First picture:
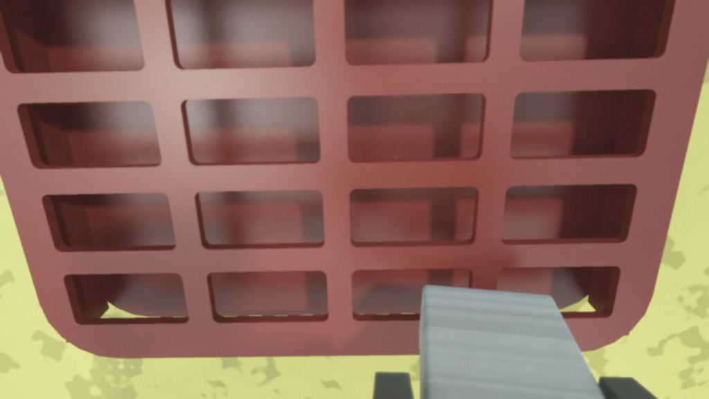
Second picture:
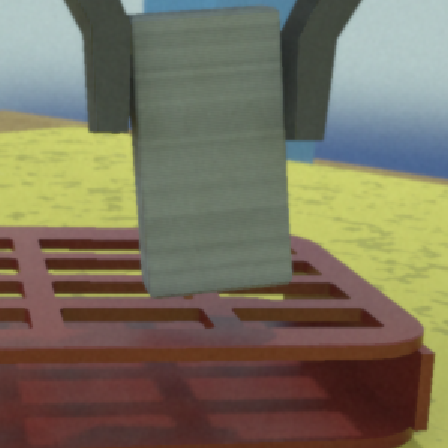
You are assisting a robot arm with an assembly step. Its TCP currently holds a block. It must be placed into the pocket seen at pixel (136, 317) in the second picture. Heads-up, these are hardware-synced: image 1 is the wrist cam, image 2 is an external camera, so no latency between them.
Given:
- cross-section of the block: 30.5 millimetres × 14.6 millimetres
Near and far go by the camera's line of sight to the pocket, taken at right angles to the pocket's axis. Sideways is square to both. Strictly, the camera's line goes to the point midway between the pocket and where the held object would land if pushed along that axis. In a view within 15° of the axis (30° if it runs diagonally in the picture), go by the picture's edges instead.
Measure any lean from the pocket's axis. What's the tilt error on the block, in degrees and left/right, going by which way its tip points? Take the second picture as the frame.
7.1° right

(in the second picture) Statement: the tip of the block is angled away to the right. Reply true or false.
true

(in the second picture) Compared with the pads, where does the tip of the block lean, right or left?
Right

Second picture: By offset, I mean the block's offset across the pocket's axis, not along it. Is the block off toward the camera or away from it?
away

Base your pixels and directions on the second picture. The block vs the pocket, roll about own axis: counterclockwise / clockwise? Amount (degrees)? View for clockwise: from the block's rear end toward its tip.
Clockwise, 2.3 degrees

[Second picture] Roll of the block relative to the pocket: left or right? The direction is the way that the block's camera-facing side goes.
Left

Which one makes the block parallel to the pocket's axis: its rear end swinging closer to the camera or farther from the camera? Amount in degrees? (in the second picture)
Farther, 1.7 degrees
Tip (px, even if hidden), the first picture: [483, 313]
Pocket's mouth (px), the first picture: [411, 295]
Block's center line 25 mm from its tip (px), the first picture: [501, 388]
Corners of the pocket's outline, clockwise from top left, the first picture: [351, 270], [473, 268], [469, 319], [352, 321]
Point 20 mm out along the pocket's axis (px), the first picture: [421, 344]
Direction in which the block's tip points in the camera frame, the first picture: [0.14, -0.33, 0.93]
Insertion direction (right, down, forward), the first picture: [0.01, -0.33, 0.94]
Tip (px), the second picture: [216, 283]
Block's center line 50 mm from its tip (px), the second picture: [202, 50]
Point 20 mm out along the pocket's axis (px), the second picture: [141, 226]
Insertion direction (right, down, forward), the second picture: [-0.07, 0.98, 0.18]
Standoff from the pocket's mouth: 7.9 mm
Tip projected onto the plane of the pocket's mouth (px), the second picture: [214, 318]
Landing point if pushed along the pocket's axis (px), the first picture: [475, 296]
